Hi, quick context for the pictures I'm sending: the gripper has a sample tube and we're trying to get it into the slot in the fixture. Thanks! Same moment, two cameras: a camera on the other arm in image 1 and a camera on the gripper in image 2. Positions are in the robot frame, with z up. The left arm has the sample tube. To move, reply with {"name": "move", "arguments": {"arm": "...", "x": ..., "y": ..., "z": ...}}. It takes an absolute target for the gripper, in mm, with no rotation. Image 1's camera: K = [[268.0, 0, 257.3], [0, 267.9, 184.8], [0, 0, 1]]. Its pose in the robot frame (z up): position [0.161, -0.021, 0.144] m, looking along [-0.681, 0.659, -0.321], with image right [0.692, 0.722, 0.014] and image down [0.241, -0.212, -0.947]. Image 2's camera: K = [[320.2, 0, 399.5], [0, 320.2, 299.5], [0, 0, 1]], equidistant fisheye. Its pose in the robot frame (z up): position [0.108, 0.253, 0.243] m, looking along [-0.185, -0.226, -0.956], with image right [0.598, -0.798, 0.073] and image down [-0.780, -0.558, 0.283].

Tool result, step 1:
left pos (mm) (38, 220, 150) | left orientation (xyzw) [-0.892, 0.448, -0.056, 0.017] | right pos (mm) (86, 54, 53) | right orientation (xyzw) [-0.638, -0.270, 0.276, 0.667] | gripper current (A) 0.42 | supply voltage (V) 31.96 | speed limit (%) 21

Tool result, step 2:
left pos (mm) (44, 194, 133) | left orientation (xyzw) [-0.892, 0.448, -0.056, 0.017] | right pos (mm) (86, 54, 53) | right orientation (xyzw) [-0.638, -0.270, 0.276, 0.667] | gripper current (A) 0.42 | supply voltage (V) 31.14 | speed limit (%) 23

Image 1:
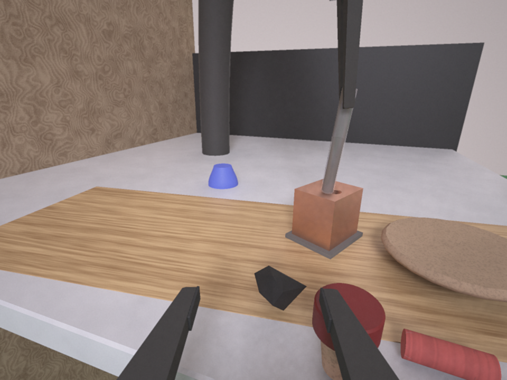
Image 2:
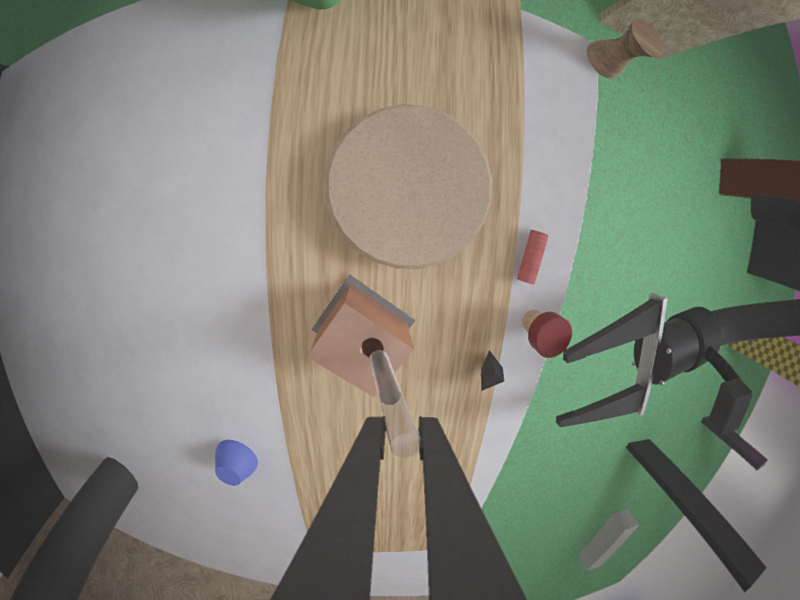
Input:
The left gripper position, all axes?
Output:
(44, 194, 133)

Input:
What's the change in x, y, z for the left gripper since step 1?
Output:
(6, -26, -17)

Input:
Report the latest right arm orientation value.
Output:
[-0.638, -0.270, 0.276, 0.667]
